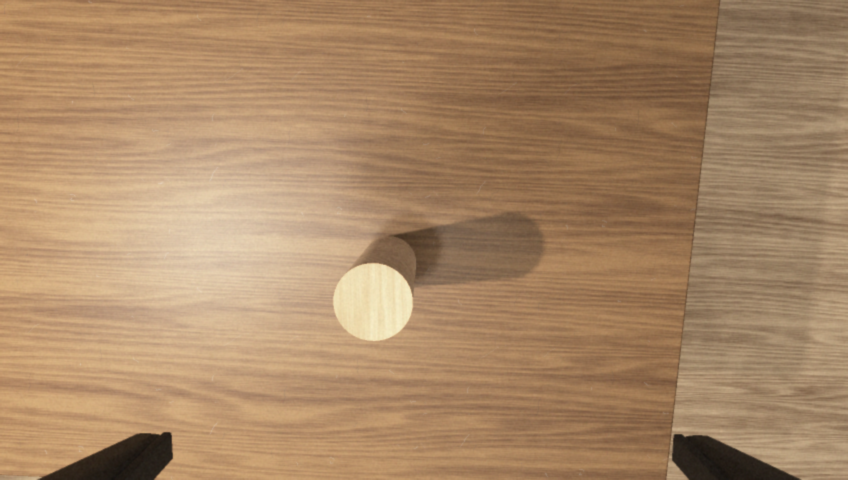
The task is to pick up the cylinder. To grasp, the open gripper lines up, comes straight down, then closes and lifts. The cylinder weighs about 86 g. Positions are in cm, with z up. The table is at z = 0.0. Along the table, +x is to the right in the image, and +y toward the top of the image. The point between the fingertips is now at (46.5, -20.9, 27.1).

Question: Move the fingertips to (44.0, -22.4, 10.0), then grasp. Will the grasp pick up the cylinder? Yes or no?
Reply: Yes

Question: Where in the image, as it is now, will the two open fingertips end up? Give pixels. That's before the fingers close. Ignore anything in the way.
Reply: (283, 306) and (468, 307)

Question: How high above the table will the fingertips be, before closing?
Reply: 10.0 cm
